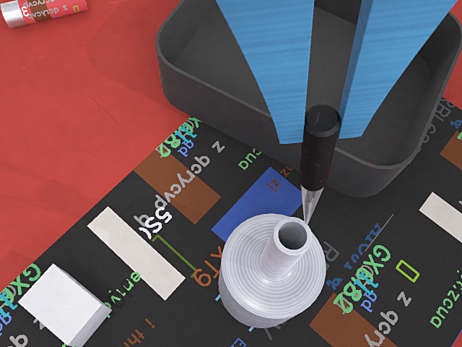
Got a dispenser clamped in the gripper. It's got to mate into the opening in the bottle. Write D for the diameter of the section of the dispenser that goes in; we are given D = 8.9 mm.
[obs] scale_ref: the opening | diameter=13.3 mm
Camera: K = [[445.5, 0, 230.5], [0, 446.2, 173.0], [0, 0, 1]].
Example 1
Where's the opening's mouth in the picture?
[292, 235]

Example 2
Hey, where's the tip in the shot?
[306, 222]

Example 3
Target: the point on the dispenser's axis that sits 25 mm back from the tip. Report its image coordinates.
[309, 205]

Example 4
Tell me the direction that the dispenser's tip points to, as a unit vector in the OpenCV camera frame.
[0.12, 0.37, 0.92]

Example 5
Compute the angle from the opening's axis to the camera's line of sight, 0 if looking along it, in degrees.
19

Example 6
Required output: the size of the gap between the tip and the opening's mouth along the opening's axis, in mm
2.1

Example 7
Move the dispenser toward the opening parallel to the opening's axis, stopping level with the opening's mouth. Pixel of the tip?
[305, 223]

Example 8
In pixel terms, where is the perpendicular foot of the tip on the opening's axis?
[293, 234]

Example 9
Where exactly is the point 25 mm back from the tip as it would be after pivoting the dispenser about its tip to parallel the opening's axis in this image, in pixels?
[319, 204]

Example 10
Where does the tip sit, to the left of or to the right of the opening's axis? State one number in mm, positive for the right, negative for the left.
6.2

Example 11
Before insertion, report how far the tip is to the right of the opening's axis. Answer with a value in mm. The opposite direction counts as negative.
6.2

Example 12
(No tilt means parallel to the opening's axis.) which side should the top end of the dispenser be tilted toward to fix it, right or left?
right

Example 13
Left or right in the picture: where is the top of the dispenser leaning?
Left

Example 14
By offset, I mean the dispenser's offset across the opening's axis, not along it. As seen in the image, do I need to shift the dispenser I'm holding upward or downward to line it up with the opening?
downward

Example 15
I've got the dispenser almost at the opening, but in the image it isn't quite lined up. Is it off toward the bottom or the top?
top

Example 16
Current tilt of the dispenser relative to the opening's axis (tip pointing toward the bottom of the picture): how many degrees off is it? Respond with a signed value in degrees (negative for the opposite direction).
-1
